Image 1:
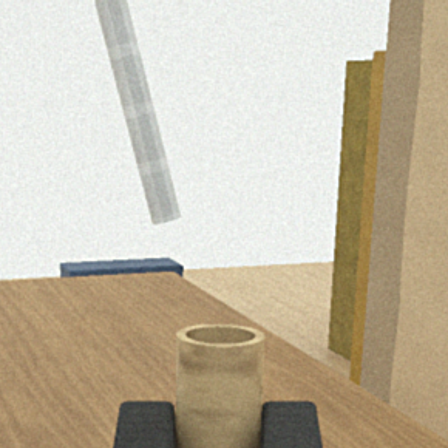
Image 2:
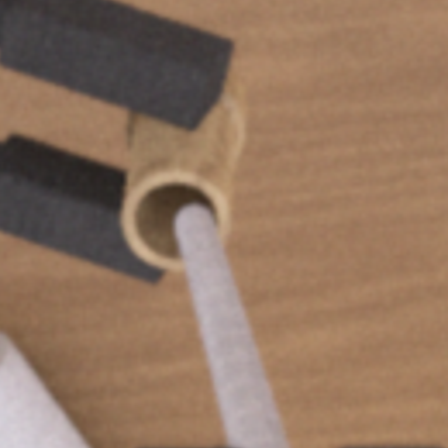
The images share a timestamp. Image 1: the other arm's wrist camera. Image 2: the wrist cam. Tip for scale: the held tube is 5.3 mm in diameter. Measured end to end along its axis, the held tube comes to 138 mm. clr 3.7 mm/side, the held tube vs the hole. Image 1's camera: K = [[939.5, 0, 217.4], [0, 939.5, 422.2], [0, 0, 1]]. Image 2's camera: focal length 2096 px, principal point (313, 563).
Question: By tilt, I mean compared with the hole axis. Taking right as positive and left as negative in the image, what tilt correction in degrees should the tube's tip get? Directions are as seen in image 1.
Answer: -15°
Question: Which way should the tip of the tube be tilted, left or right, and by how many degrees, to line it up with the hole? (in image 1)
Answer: Left, 15 degrees
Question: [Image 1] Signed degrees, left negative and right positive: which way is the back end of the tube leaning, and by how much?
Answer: -15°
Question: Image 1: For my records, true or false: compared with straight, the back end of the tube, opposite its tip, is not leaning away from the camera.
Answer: False
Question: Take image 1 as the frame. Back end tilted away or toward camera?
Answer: away
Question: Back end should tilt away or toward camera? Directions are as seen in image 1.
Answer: toward
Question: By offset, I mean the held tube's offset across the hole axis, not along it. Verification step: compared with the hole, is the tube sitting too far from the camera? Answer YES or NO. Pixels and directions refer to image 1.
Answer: YES
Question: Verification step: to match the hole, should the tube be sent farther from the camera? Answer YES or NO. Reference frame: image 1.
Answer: NO
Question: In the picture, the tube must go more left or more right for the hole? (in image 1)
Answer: More right
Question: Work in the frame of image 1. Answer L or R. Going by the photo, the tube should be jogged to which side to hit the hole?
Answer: R
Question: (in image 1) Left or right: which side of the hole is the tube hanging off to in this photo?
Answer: left
